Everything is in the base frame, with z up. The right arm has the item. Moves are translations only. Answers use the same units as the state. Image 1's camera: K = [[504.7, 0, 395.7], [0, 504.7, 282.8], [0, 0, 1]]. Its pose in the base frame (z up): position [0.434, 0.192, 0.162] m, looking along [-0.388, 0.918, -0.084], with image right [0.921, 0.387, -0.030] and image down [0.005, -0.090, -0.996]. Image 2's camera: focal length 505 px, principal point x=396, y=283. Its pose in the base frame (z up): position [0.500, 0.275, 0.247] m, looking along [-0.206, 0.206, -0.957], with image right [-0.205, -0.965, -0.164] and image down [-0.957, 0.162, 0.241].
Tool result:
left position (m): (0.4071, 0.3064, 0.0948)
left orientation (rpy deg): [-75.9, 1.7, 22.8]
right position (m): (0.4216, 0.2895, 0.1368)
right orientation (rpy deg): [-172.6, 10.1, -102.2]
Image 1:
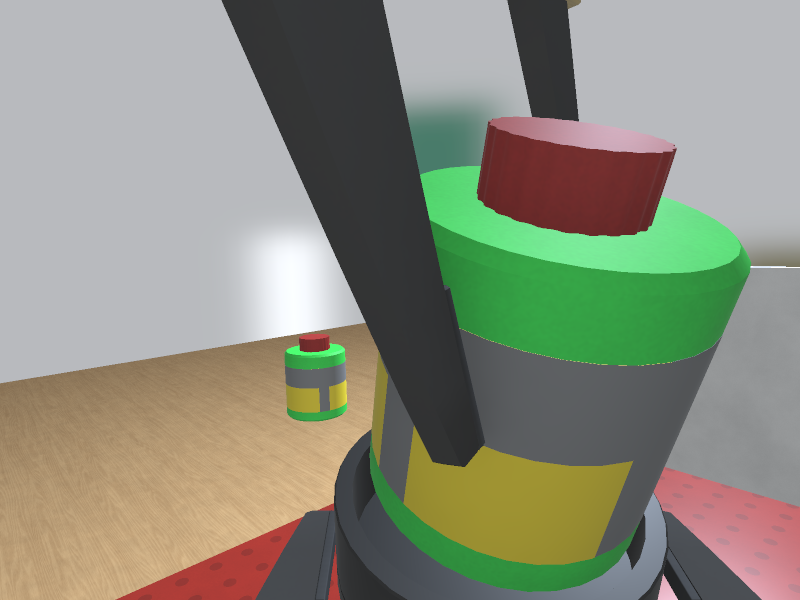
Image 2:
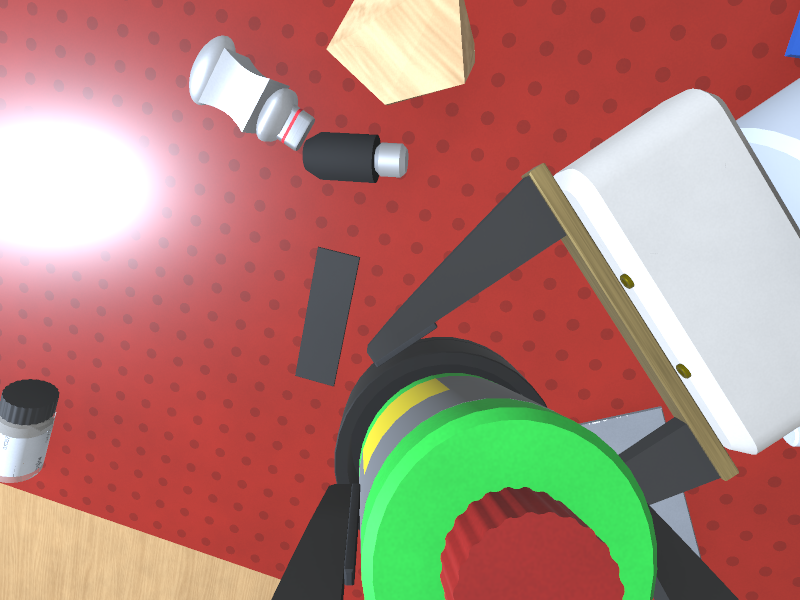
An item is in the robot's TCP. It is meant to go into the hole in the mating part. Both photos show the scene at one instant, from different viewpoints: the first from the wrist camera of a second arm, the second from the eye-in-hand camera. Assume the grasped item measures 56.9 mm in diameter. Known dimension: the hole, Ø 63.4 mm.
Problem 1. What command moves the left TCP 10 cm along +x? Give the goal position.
(0.5071, 0.3064, 0.0948)
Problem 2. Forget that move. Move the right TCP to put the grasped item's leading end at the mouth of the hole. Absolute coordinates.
(0.4201, 0.2914, 0.1327)
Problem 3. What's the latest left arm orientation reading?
[-75.9, 1.7, 22.8]
